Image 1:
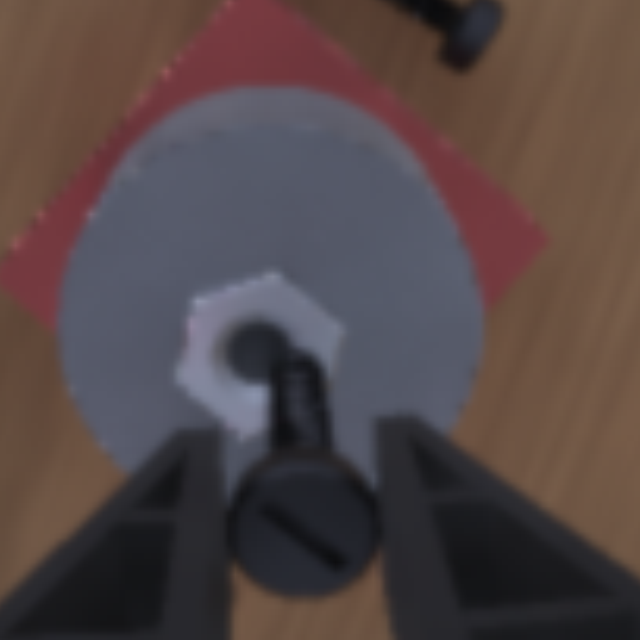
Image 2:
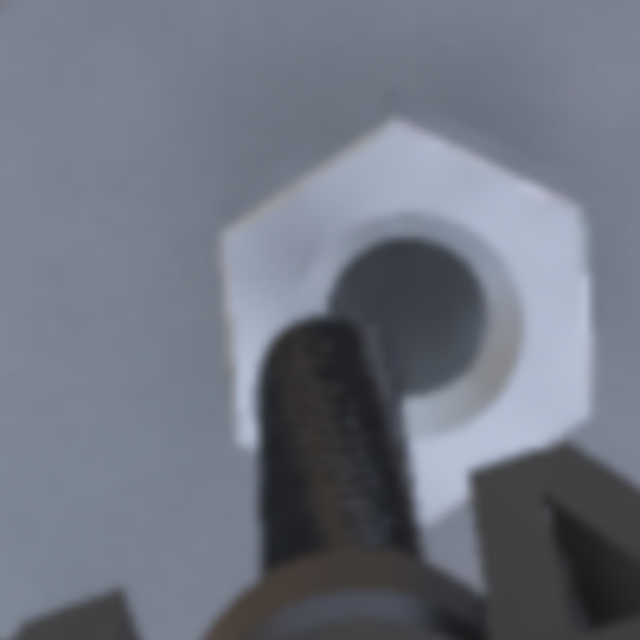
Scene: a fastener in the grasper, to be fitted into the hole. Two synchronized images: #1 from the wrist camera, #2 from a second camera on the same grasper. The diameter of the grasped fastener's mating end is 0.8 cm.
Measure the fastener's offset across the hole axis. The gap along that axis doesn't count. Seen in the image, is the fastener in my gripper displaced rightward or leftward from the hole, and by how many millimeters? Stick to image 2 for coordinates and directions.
Leftward, 5 mm
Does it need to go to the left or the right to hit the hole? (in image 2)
right
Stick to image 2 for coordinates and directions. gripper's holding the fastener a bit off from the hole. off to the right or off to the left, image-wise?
to the left
